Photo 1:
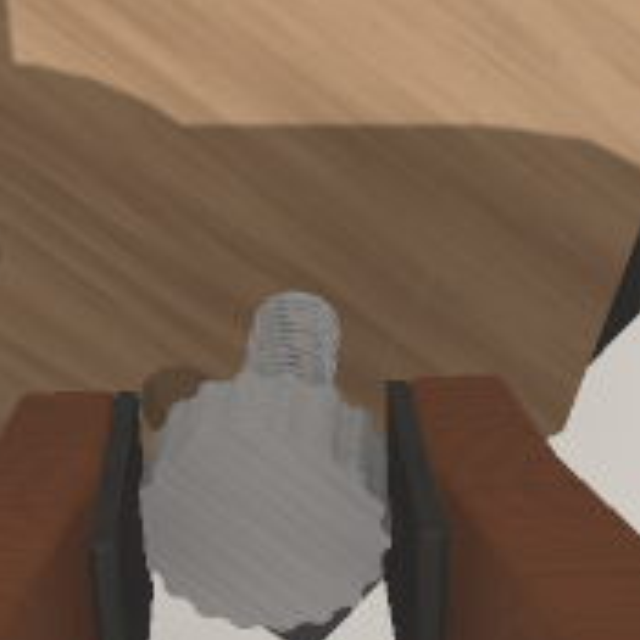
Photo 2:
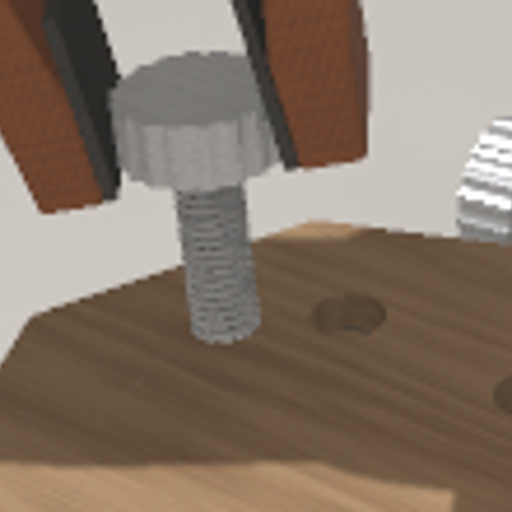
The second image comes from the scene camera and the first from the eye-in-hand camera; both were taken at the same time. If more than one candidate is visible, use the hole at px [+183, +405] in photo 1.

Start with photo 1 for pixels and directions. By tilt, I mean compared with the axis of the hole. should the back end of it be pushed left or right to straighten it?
left
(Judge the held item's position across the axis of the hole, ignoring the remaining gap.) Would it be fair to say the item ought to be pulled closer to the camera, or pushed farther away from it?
pushed
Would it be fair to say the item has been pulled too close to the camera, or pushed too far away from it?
pulled
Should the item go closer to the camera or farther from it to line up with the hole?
Farther
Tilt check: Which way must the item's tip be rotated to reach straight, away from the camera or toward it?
The tip must be rotated 5° away from the camera.
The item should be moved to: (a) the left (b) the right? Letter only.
a
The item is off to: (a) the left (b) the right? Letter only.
b
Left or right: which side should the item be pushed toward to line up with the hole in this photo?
left
